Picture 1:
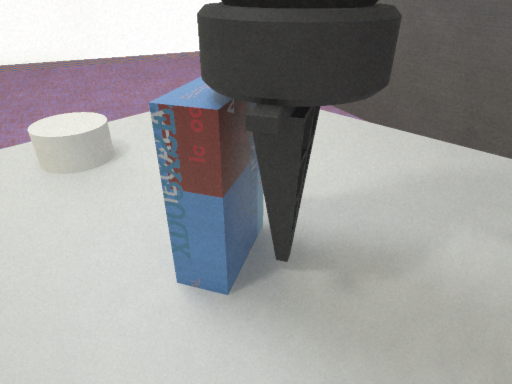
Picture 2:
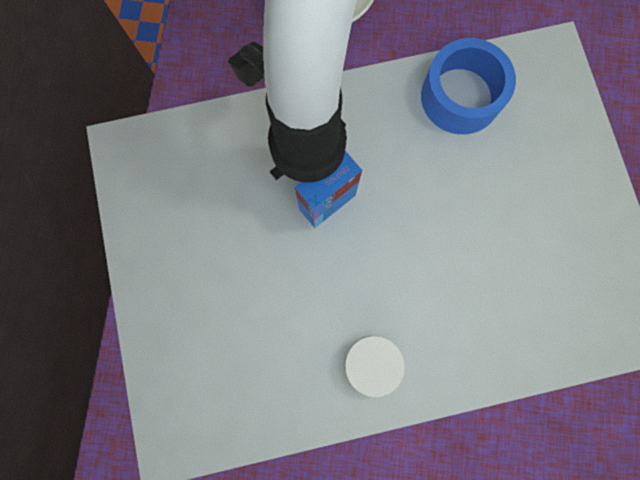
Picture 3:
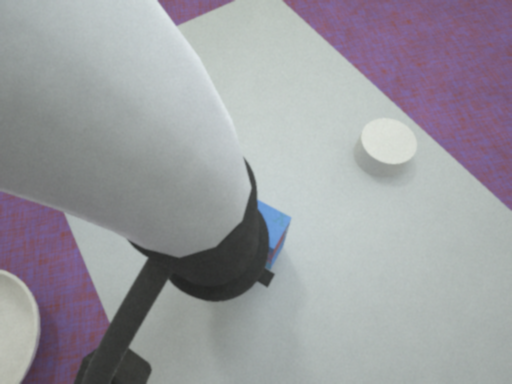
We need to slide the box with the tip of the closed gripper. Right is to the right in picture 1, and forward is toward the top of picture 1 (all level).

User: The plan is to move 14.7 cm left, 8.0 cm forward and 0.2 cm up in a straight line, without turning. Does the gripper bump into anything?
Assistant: Yes.
